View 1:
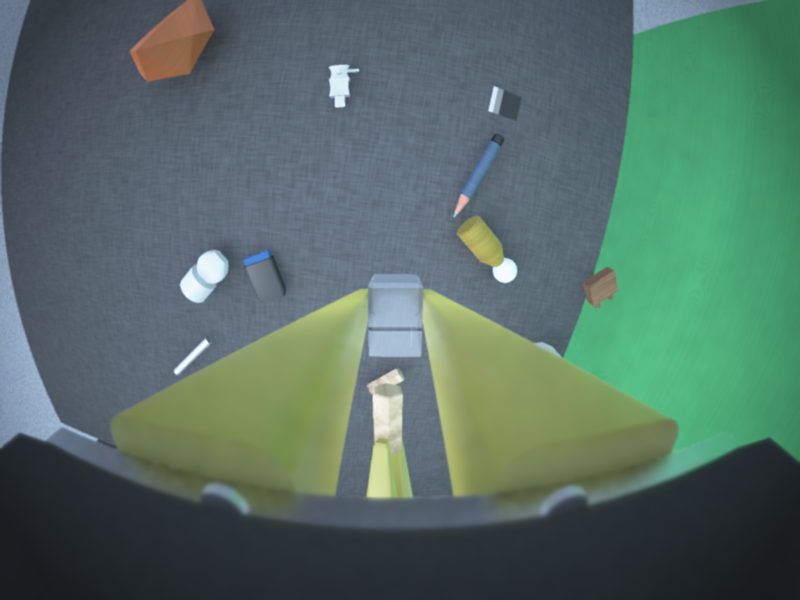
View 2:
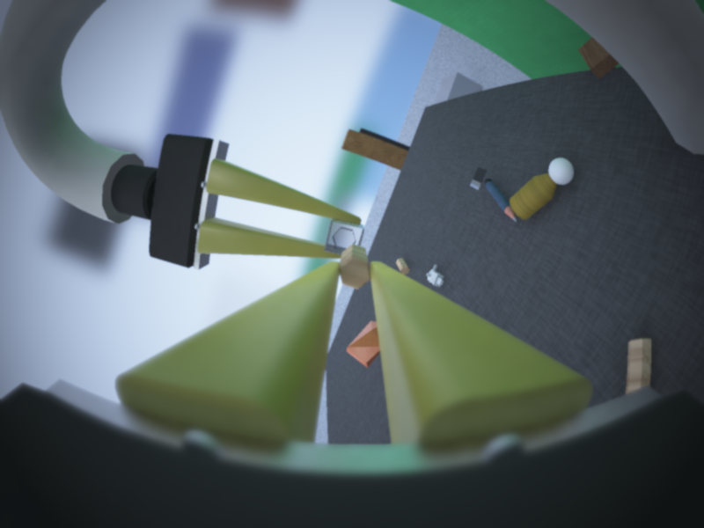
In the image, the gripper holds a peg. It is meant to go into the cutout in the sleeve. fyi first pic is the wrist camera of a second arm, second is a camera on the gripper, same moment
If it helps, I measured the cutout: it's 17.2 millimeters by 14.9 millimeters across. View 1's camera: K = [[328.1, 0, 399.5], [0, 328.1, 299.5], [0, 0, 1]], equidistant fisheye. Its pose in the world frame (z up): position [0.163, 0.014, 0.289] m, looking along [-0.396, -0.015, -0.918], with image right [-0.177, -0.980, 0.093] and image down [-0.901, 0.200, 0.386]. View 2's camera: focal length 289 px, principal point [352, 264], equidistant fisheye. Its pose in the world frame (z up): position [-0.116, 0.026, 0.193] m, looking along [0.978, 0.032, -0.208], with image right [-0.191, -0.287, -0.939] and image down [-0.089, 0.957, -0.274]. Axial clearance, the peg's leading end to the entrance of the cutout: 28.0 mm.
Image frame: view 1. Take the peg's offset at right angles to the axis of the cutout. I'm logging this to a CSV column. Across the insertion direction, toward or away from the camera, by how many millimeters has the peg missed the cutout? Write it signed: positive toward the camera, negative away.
-9.1
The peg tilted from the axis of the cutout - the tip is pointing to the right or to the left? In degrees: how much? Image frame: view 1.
0 degrees
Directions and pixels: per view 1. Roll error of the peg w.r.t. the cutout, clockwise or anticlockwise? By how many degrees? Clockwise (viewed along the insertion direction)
5 degrees clockwise
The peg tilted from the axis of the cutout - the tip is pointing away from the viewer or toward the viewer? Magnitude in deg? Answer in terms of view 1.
0 degrees
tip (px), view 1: [387, 389]
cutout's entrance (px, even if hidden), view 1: [395, 346]
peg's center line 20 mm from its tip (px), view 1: [387, 421]
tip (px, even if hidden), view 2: [355, 256]
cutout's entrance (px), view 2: [344, 240]
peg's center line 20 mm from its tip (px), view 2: [355, 264]
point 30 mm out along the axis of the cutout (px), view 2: [342, 247]
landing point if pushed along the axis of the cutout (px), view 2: [355, 248]
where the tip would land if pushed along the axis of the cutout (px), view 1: [387, 339]
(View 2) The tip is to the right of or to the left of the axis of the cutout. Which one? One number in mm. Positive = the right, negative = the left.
7.8
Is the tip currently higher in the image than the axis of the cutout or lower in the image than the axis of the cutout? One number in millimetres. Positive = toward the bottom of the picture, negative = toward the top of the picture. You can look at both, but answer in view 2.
5.9
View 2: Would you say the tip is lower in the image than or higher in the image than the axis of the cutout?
lower
